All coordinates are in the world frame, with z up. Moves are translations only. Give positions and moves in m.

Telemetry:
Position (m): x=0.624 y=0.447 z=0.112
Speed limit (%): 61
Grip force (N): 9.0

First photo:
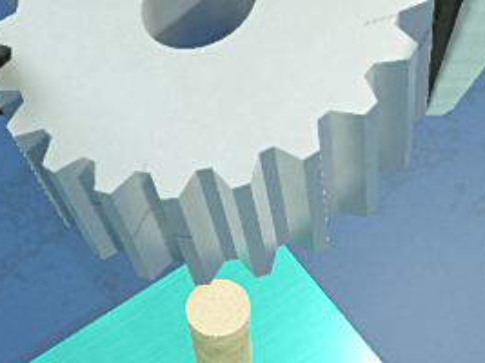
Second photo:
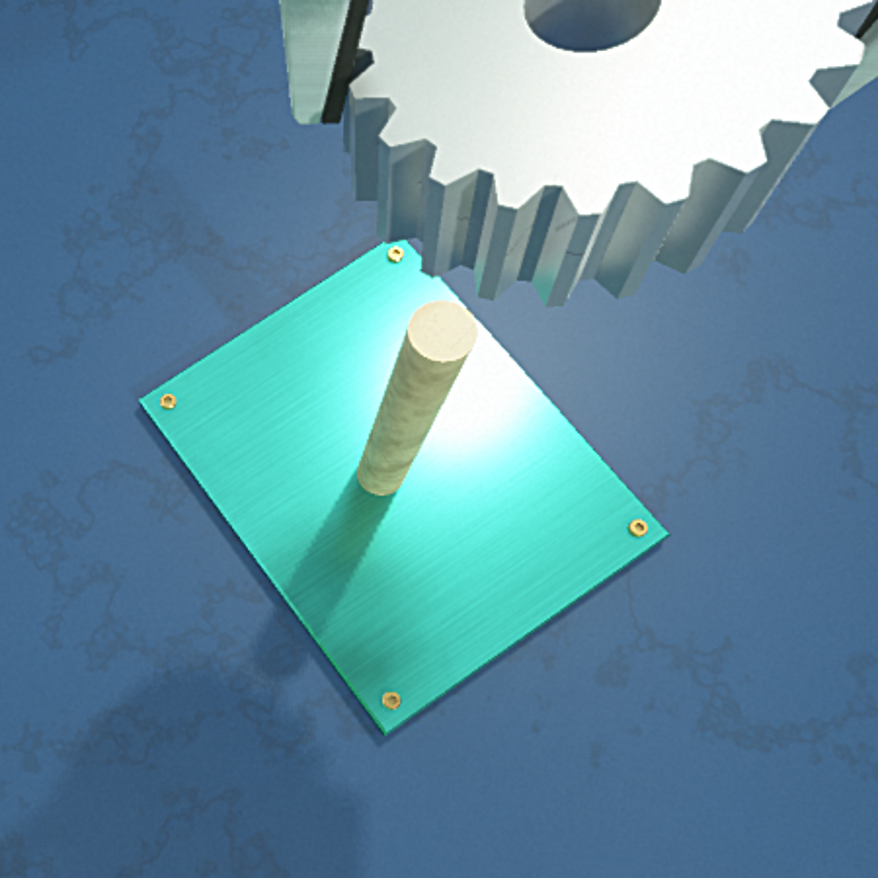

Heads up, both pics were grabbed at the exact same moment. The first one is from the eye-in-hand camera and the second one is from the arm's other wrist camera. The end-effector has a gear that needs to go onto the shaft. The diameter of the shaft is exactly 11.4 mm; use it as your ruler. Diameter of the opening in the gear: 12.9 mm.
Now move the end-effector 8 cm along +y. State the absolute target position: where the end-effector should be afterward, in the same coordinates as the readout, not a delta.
x=0.624 y=0.527 z=0.112
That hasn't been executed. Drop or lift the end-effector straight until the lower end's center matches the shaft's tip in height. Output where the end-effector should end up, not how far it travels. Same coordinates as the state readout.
x=0.624 y=0.447 z=0.069
